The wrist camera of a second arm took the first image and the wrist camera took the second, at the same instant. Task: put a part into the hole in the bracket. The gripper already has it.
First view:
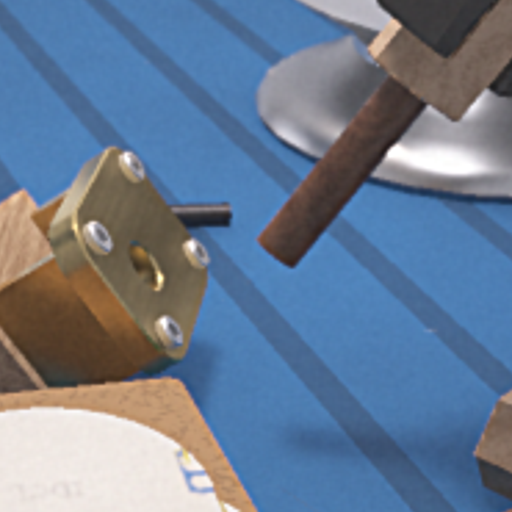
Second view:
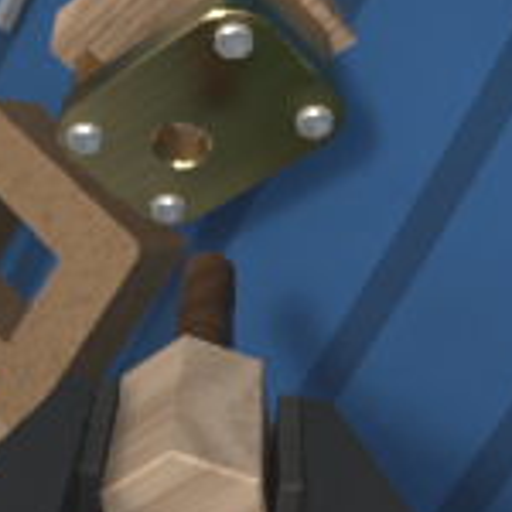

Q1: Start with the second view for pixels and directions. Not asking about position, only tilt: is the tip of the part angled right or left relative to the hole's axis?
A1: Right
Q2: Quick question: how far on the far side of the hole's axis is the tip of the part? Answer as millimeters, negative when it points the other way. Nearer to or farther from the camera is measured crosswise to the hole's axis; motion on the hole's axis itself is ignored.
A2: 7.6
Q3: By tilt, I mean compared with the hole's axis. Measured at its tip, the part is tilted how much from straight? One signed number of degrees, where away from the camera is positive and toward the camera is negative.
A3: +22°
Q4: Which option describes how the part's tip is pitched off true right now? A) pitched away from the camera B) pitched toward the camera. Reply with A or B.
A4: A
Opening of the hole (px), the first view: x=145, y=265
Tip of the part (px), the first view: x=275, y=253
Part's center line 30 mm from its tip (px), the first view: x=394, y=106
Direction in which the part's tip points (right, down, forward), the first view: [-0.59, 0.76, 0.27]
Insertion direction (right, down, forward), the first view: [-0.78, 0.46, 0.41]
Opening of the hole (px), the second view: x=181, y=145
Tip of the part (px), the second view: x=209, y=275
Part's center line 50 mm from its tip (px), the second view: x=190, y=480
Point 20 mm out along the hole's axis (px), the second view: x=176, y=238
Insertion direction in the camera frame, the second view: [0.05, -0.60, 0.80]
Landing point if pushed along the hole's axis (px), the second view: x=211, y=181
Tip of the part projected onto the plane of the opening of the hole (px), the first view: x=175, y=310
